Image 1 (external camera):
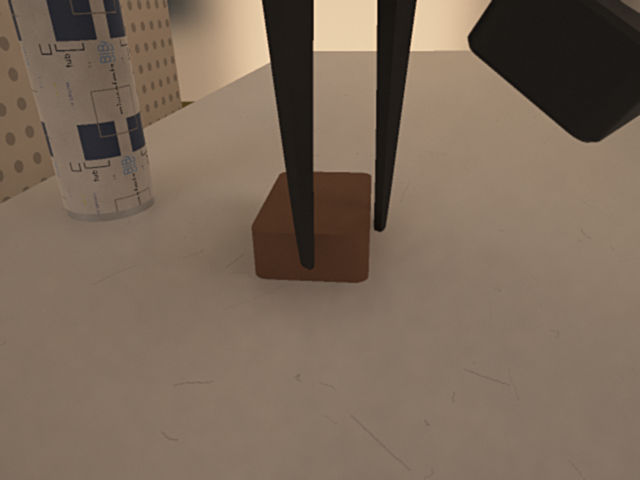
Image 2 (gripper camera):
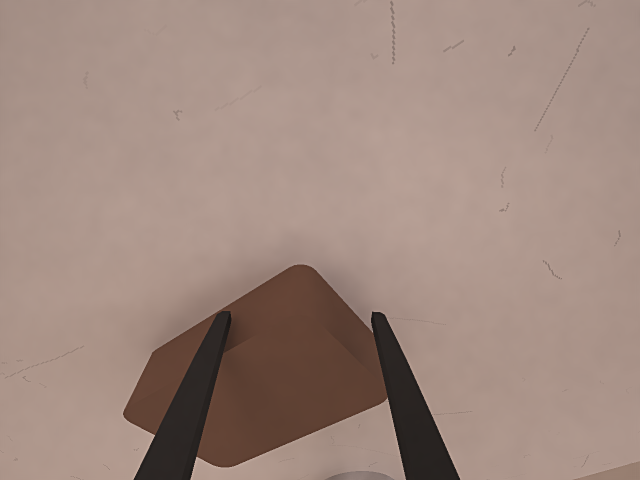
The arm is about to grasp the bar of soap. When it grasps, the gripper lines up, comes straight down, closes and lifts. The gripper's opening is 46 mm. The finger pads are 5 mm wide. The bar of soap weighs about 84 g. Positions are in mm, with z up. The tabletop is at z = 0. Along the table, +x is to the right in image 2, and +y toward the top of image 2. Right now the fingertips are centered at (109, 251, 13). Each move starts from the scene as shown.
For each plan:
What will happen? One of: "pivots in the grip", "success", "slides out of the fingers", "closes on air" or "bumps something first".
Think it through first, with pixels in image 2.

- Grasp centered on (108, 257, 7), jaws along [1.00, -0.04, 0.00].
Open fingertips: (228, 289) and (366, 290)
Their height above the table: 7 mm
Way in: clear.
The fingers overlap it by 17 mm from their tips.
They meet a corner or a slope.
That's too steep for friction to hold.
Answer: slides out of the fingers

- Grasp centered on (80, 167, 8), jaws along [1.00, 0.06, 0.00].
Open fingertips: (196, 442) and (293, 436)
Their height above the table: 8 mm
Way in: clear.
Between the pads: nothing. They close 8 mm to the side of it.
Answer: closes on air
